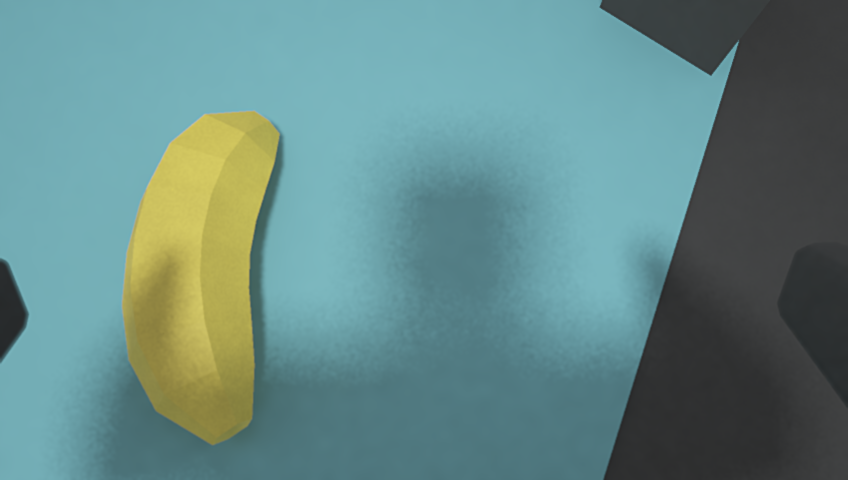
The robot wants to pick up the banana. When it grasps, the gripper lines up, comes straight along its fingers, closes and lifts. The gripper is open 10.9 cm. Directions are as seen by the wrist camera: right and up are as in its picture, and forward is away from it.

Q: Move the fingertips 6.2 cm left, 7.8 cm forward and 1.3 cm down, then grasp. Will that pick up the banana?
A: Yes.

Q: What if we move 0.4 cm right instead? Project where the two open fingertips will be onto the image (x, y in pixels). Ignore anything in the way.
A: (47, 289) and (813, 278)

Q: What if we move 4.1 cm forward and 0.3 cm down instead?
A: (150, 286) and (670, 279)

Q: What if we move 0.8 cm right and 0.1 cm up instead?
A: (78, 281) and (843, 270)

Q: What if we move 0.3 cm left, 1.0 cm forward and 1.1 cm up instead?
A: (43, 216) and (733, 208)
